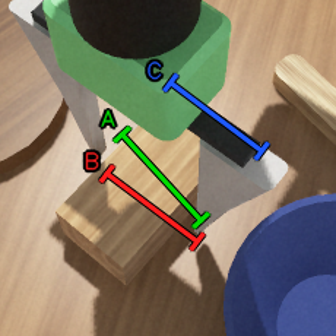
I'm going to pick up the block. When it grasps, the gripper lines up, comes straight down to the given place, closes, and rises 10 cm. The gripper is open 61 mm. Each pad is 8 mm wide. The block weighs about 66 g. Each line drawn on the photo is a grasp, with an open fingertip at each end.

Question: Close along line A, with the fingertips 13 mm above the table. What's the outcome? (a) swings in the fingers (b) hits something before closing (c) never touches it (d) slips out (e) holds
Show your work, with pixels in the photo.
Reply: Open fingertips: (122, 134) and (200, 220)
Way in: clear.
The fingers overlap it by 18 mm from their tips.
Width at the pads: 42 mm
Once gripped, the pads press on it about 10° from head-on.
Weight: about 66 g
Center of mass: (150, 186), 8 mm horizontally from the middle of where it's gripped
The pads can hold that.
Answer: e
